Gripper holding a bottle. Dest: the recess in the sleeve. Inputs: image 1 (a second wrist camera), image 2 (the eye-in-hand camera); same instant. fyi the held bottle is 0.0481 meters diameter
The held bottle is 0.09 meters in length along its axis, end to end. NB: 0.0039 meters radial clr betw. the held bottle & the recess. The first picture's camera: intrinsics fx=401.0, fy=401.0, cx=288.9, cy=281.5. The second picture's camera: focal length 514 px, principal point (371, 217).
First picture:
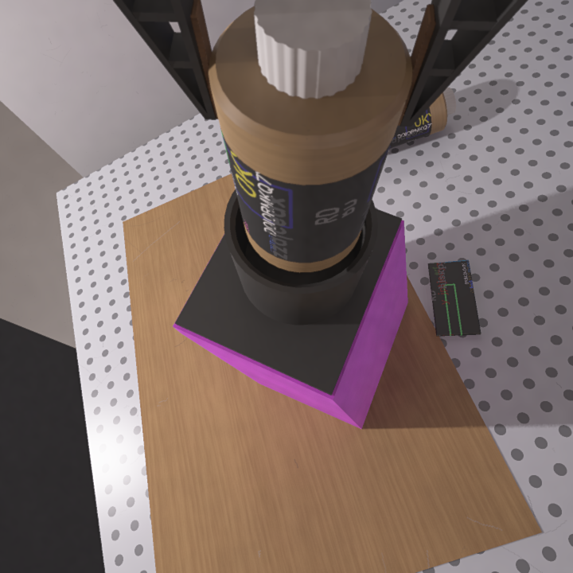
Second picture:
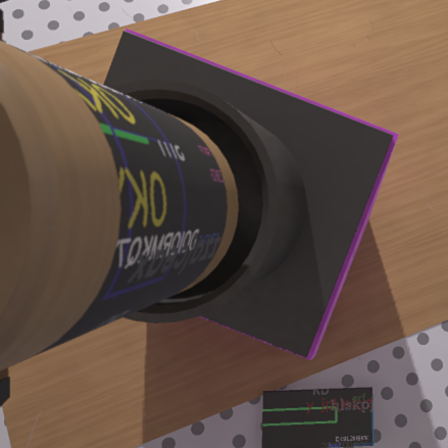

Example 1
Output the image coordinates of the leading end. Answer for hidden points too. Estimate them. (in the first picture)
(303, 220)

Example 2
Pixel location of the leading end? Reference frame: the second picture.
(148, 205)

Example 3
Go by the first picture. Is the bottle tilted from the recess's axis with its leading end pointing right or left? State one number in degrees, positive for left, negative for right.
+0.1

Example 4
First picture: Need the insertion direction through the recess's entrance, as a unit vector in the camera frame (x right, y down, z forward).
[0.01, 0.34, 0.94]

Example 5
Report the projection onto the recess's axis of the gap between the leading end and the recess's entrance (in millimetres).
2

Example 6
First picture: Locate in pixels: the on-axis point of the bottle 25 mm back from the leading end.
(304, 186)

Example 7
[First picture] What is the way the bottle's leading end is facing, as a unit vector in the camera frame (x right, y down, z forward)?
[0.01, 0.34, 0.94]

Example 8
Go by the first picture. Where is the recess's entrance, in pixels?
(300, 220)

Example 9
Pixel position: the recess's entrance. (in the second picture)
(156, 202)

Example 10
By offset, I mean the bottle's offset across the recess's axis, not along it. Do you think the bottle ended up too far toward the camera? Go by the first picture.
Yes

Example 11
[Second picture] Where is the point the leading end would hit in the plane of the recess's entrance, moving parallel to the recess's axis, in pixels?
(152, 205)

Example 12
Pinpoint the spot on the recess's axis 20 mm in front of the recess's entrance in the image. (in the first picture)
(301, 194)

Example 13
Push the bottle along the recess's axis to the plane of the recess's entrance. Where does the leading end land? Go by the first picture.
(302, 222)

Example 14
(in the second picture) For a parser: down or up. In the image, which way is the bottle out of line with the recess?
down

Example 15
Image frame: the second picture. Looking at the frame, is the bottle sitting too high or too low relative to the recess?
Too low
